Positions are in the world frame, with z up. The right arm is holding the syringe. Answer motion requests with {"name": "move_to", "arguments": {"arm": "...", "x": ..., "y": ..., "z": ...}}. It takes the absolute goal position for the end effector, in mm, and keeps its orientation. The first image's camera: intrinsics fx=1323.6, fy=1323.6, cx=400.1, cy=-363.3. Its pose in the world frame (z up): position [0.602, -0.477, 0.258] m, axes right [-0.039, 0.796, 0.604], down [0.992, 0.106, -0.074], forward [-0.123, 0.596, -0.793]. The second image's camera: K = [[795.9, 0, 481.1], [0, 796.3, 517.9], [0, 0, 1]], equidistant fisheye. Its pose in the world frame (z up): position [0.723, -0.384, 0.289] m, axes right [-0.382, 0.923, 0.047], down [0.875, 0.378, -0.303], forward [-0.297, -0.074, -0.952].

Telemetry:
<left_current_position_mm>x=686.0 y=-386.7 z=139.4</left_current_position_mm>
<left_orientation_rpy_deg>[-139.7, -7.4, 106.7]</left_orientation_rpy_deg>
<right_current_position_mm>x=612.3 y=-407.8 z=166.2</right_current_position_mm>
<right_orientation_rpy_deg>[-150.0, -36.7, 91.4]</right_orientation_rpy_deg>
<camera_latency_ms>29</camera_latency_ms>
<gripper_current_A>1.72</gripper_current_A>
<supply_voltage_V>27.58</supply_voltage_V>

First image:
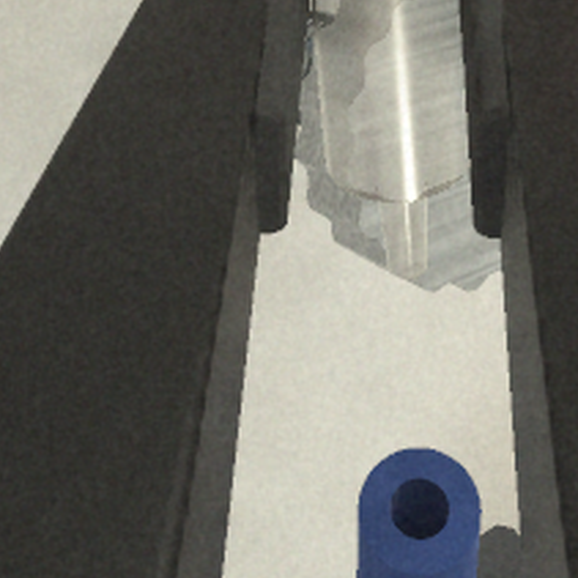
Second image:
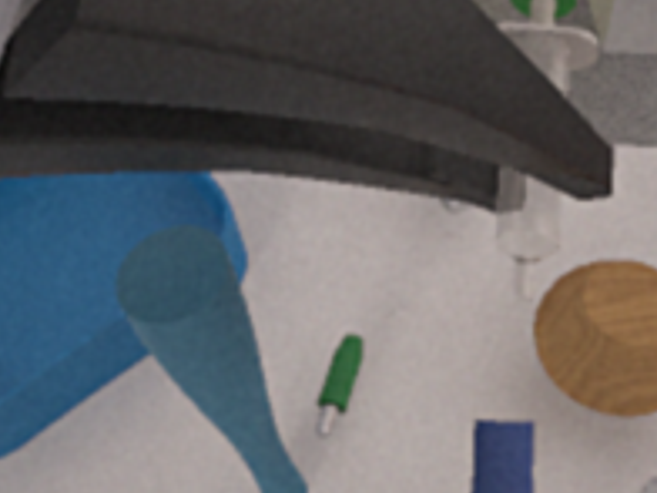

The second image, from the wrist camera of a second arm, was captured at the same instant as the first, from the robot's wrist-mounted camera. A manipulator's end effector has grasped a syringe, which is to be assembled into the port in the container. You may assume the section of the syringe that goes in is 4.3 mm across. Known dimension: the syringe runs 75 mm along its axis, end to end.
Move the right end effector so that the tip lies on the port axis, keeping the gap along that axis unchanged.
{"name": "move_to", "arguments": {"arm": "right", "x": 615.9, "y": -409.8, "z": 171.7}}
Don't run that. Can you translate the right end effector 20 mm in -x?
{"name": "move_to", "arguments": {"arm": "right", "x": 592.3, "y": -407.8, "z": 166.2}}
